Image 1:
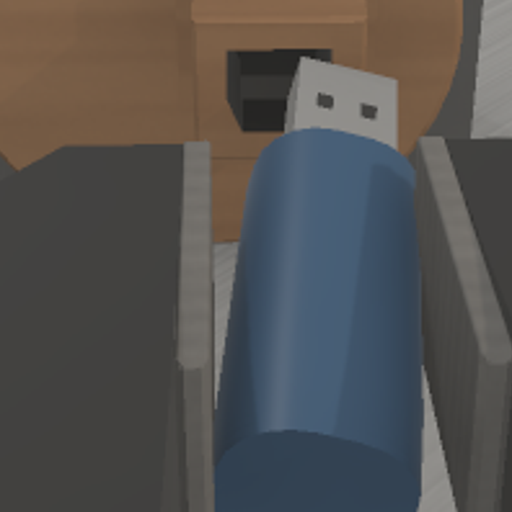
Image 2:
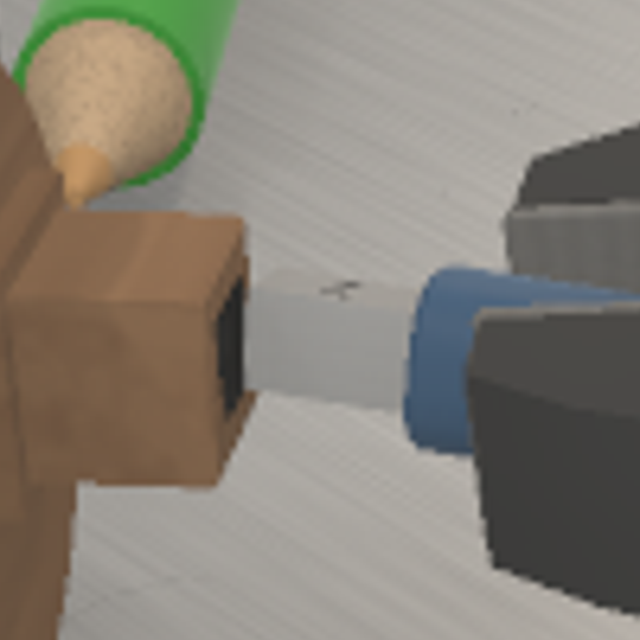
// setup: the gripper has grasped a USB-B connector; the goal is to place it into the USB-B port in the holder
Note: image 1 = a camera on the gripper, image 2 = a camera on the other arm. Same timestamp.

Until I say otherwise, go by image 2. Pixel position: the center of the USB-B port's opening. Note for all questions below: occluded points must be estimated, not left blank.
(232, 350)
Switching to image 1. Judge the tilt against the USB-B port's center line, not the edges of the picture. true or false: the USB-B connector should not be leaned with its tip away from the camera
false
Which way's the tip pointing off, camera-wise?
Toward the camera.
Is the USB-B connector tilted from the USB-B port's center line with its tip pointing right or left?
right
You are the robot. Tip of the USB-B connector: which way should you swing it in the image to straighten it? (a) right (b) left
b
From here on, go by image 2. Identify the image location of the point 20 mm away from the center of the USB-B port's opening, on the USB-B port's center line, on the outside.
(525, 360)
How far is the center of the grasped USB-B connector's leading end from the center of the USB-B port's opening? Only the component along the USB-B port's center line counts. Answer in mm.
1 mm
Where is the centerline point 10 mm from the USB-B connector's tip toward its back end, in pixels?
(398, 351)
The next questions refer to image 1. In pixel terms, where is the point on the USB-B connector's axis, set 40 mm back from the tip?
(312, 486)
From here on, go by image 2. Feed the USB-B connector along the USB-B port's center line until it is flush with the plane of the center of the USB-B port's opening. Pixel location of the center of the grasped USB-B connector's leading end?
(247, 327)
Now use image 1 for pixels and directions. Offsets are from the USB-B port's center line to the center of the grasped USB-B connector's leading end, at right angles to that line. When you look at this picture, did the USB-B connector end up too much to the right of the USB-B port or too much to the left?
right
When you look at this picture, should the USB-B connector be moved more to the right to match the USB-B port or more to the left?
left
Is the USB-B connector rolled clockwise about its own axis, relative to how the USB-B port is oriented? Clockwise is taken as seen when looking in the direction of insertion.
yes
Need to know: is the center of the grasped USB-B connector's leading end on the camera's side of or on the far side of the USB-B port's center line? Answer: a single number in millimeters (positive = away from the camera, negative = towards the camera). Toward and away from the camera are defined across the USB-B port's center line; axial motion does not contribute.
1
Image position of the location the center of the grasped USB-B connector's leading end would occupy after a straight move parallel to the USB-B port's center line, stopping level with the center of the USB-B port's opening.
(336, 97)
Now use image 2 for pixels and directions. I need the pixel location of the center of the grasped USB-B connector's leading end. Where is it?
(257, 328)
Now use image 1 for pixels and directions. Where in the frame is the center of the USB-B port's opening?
(278, 91)
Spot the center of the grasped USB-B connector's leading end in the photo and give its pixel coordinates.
(336, 101)
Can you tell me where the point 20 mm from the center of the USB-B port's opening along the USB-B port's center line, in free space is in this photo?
(284, 230)
